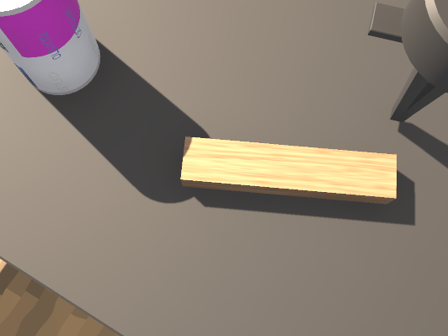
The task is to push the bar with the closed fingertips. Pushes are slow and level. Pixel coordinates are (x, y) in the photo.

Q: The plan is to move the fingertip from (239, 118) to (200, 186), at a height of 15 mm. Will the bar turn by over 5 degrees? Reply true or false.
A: true
